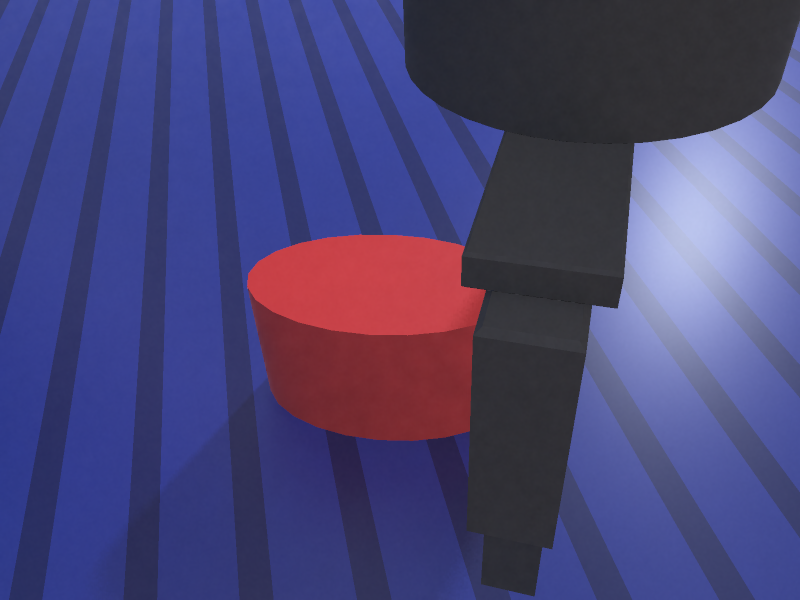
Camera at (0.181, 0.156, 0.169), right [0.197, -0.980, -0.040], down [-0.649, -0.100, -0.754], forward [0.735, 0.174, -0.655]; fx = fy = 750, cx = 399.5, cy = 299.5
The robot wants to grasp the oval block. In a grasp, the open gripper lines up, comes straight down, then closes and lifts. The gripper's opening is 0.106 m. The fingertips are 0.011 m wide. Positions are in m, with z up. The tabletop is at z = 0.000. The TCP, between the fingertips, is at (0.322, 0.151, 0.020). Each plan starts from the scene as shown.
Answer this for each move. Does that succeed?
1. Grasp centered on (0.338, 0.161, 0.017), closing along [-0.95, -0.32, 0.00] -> No
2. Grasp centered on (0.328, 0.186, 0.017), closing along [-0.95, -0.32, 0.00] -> Yes
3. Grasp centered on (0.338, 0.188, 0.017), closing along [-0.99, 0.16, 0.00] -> Yes
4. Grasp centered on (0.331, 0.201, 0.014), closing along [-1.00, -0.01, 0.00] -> Yes
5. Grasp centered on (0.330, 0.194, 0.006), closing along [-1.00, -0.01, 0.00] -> Yes
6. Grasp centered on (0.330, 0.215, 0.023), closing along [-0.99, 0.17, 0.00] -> Yes
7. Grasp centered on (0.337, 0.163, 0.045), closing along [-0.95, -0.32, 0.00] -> No
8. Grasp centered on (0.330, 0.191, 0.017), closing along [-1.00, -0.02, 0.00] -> Yes
